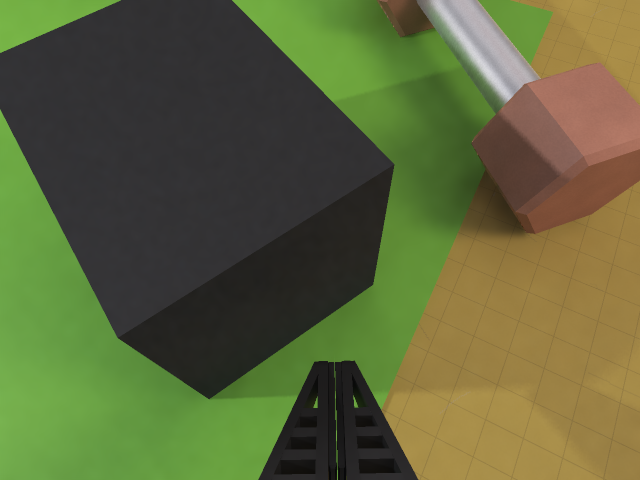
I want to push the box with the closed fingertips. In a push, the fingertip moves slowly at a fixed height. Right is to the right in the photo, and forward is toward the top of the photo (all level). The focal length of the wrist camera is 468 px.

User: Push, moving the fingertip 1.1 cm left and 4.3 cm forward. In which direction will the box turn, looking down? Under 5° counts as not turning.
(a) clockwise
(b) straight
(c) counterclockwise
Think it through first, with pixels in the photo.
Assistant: The push goes from [334, 368] to [301, 244].
In the photo, it goes mostly up.
The center of mass is at [204, 190]. Projected to the push's height, it's at [200, 181].
The push's line passes right of the center of mass.
Pushing up, right of the center of mass, turns it counterclockwise.
Answer: c

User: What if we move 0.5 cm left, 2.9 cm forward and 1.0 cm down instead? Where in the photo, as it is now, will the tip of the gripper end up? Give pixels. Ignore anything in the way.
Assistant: [318, 292]

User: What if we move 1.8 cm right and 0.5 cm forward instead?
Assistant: [393, 352]
